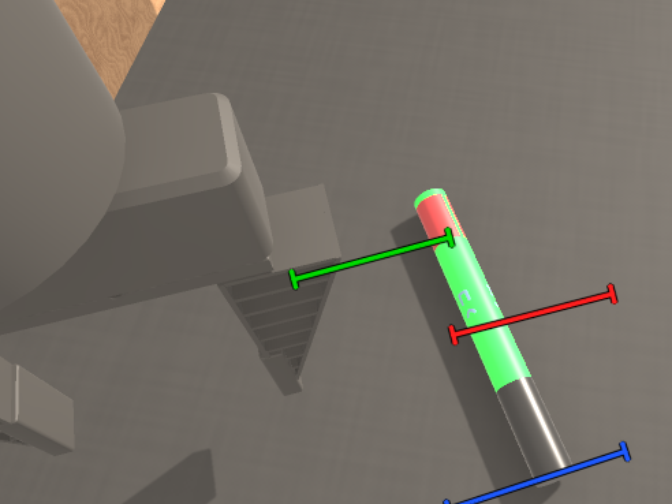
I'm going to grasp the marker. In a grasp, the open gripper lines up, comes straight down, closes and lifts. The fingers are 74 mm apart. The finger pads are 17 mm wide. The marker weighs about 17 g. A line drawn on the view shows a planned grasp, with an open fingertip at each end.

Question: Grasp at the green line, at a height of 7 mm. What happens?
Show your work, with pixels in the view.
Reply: Open fingertips: (293, 279) and (449, 237)
Way in: a finger hits the marker at (457, 242).
Answer: A finger hits the marker on the way in.
